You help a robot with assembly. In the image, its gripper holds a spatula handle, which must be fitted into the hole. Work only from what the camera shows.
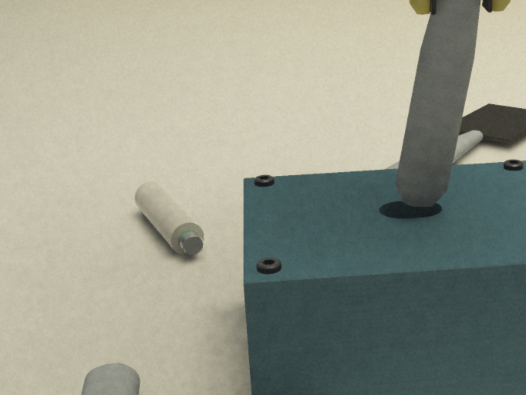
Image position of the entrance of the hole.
[410, 209]
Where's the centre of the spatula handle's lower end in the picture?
[418, 202]
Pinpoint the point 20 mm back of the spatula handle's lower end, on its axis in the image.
[434, 121]
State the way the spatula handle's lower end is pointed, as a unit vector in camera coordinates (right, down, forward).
[-0.15, 0.93, 0.33]
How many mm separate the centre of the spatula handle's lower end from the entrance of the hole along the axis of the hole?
3.3 mm
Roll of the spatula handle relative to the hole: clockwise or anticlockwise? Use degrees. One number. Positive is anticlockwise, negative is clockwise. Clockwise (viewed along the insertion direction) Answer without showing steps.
+17
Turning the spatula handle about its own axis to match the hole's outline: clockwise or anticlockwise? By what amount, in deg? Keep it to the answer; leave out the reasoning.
17° clockwise
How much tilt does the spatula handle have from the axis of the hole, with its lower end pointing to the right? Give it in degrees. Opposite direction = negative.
-11
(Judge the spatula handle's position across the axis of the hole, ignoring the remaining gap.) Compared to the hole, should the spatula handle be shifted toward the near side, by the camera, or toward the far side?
Toward the far side, 4.0 mm.
